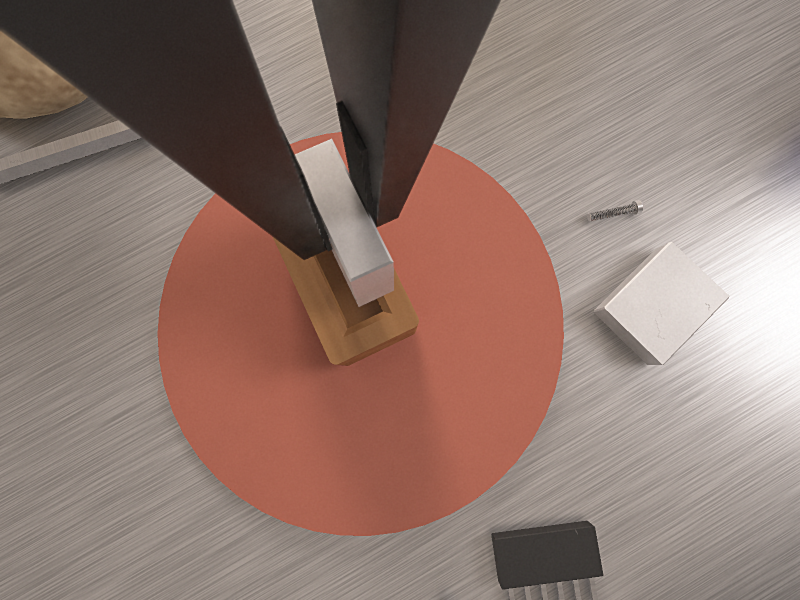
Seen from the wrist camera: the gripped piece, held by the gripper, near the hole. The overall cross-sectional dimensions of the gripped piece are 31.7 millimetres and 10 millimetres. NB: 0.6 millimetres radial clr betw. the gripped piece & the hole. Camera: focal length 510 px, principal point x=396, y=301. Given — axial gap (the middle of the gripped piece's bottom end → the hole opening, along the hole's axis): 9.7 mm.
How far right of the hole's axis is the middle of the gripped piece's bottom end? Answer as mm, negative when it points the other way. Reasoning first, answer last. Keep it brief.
Bottom at x=350, y=246, hole at x=339, y=266
Gap along the axis ≈ 9.7 mm
Pushed straight in, it lands at x=354, y=254
Its miss has a component of 14.4 px right
Scale that way ≈ 3.56 px/mm
Offset = 14.4 / 3.56 = 4.0 mm
Answer: 4.0
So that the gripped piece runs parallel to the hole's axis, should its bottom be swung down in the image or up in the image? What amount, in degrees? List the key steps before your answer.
Bottom at x=350, y=246
20 mm back along its center line: x=343, y=217
If it were straight, that would be at x=341, y=224
The difference has a component of 7.0 px up in the image
At about 4.33 px/mm, that's 7.0 / 4.33 = 1.6 mm
Its back end leans asin(1.6 / 20) = 5° that way, so its bottom points down in the image
Answer: 5° up
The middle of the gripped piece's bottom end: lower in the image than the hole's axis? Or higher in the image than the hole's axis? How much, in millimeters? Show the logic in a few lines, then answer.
Bottom at x=350, y=246, hole at x=339, y=266
Gap along the axis ≈ 9.7 mm
Pushed straight in, it lands at x=354, y=254
Its miss has a component of 12.3 px up in the image
Scale that way ≈ 3.49 px/mm
Offset = 12.3 / 3.49 = 3.5 mm
Answer: 3.5 mm higher
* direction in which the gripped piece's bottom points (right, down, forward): [0.00, 0.22, 0.98]
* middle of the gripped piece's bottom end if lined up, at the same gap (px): x=335, y=259
